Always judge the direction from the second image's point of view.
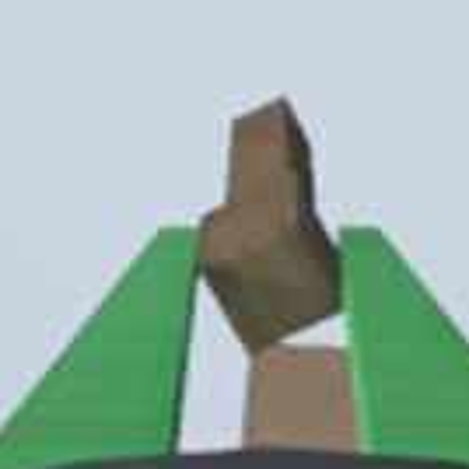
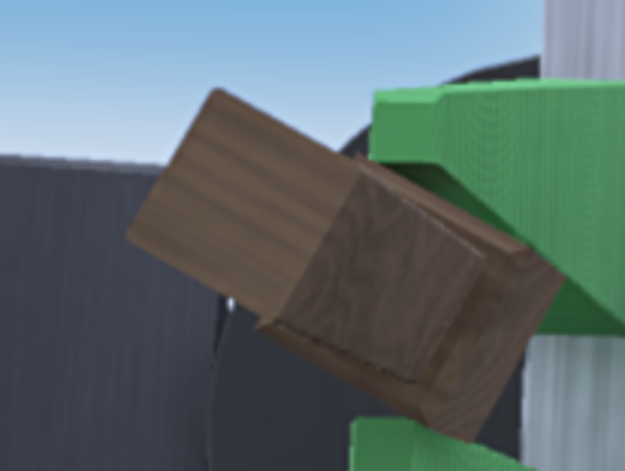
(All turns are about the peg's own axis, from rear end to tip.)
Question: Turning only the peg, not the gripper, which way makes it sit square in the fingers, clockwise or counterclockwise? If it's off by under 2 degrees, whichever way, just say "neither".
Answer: Counterclockwise
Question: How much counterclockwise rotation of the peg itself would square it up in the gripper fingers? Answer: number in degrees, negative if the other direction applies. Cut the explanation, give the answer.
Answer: 27
